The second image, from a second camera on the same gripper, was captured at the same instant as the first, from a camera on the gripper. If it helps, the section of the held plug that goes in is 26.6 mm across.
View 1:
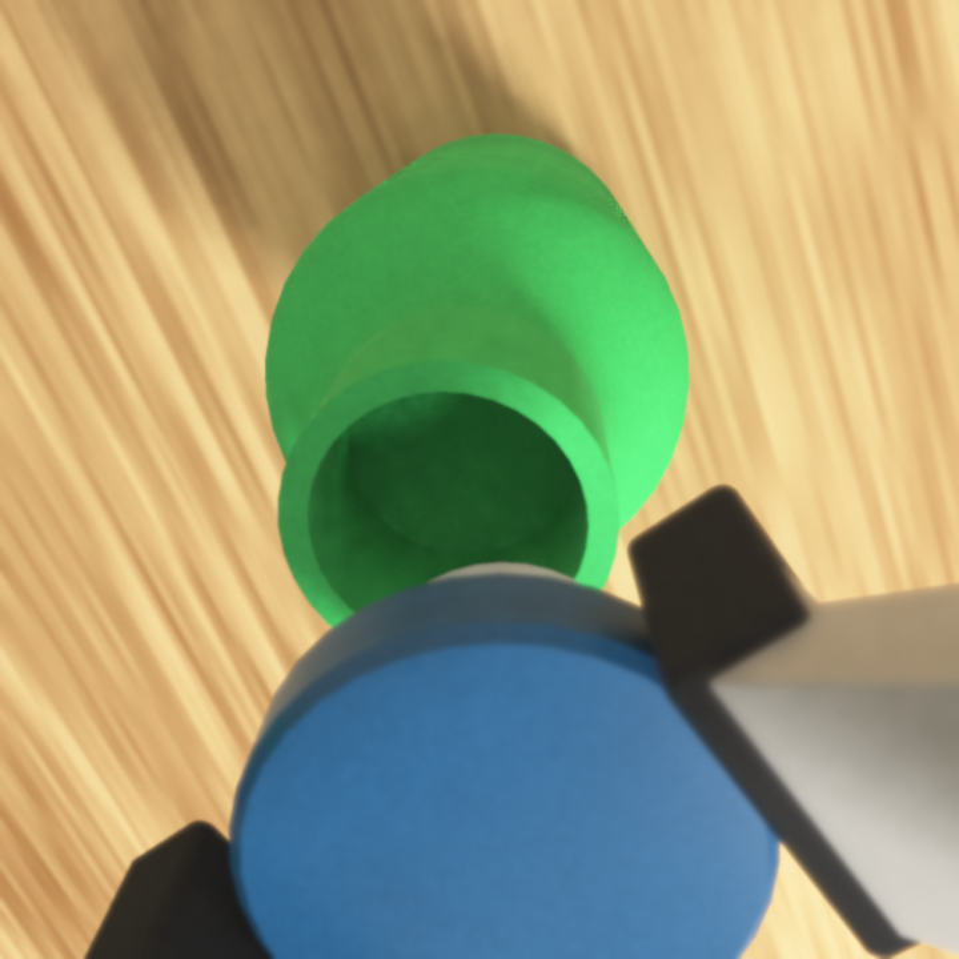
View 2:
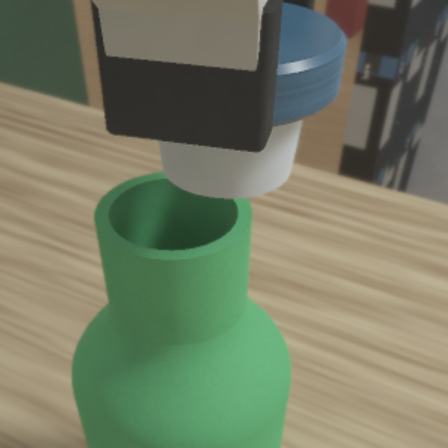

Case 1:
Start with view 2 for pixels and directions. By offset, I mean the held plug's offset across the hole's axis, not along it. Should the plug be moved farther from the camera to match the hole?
Yes
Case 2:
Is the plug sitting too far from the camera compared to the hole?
No
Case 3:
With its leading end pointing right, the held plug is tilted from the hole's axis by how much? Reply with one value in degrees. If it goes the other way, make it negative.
-1
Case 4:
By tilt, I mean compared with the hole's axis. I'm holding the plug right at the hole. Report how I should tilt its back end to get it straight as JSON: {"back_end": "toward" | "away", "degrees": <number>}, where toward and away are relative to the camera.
{"back_end": "toward", "degrees": 2}
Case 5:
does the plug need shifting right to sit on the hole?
no
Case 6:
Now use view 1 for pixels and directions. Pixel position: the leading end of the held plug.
(503, 686)
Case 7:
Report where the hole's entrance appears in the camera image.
(447, 527)
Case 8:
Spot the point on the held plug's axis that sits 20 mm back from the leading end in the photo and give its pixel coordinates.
(502, 842)
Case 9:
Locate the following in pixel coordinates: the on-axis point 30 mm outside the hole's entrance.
(410, 707)
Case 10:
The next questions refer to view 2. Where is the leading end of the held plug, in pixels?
(226, 165)
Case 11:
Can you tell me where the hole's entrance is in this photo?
(173, 211)
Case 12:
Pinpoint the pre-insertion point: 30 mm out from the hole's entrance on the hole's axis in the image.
(165, 56)
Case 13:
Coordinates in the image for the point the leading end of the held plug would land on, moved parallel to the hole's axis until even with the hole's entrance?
(225, 222)
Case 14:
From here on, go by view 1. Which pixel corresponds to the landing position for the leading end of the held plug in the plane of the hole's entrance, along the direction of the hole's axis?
(507, 617)
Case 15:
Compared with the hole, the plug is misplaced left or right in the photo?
Right
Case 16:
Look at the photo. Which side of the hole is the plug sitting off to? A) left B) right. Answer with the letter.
B
